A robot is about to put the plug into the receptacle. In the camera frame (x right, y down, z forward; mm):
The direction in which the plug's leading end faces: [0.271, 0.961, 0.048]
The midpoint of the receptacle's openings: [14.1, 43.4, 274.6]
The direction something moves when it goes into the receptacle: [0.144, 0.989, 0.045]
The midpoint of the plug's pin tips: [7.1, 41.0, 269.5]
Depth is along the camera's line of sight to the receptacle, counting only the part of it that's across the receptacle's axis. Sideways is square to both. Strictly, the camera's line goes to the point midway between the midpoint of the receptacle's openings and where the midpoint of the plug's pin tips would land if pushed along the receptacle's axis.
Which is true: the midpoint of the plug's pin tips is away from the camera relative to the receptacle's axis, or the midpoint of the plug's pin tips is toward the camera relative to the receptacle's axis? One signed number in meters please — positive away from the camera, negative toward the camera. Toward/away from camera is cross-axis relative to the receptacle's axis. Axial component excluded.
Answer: -0.0051
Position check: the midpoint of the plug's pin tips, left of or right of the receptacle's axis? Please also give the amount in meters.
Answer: 0.0065 m left
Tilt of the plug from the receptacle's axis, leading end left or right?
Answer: Right
